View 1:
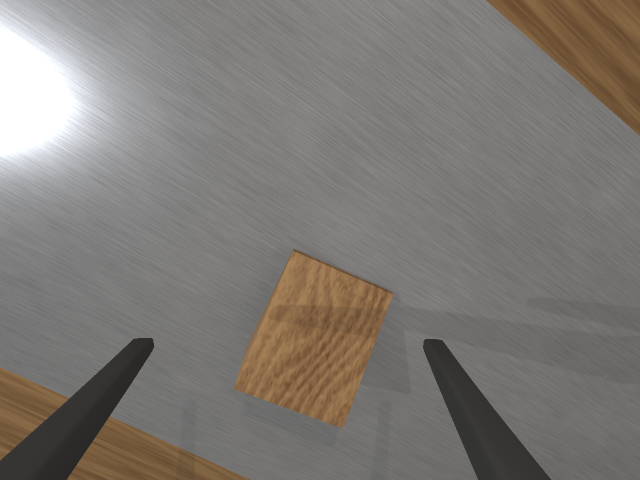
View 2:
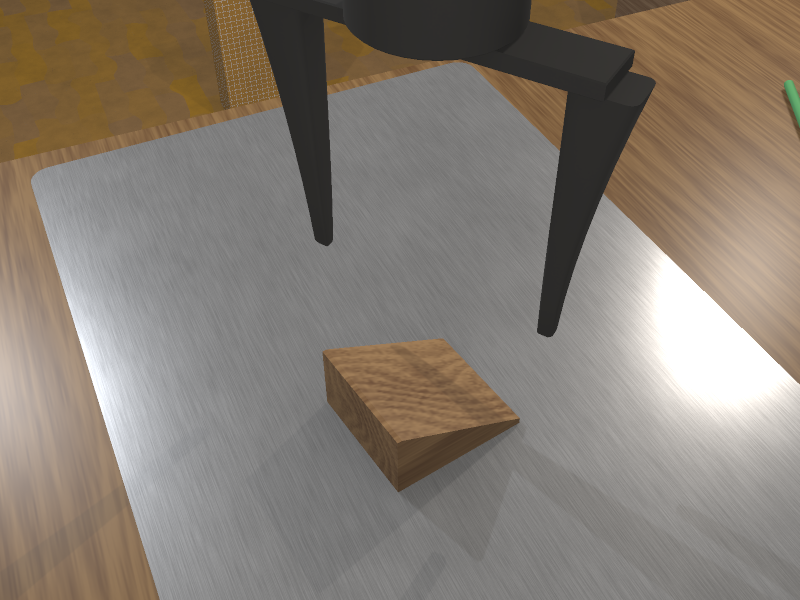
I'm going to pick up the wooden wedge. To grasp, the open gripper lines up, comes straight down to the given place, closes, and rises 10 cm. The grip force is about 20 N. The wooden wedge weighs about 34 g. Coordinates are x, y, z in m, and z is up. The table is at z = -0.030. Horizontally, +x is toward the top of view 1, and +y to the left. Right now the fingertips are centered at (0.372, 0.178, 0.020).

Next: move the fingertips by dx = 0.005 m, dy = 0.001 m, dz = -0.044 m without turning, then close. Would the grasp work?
No

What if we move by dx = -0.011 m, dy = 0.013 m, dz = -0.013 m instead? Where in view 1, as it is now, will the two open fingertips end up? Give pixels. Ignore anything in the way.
(140, 346) and (377, 347)

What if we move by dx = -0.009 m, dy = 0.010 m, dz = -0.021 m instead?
(156, 330) and (382, 331)

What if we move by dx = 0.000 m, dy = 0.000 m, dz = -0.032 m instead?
(187, 297) and (402, 298)

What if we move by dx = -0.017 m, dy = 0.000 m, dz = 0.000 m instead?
(162, 382) and (418, 382)

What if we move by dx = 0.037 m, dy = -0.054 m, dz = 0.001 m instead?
(306, 243) and (609, 245)

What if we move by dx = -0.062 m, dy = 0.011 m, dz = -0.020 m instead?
(171, 429) and (373, 430)

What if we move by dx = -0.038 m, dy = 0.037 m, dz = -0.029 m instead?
(115, 374) and (317, 375)

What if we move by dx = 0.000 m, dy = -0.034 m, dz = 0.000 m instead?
(252, 342) and (521, 343)
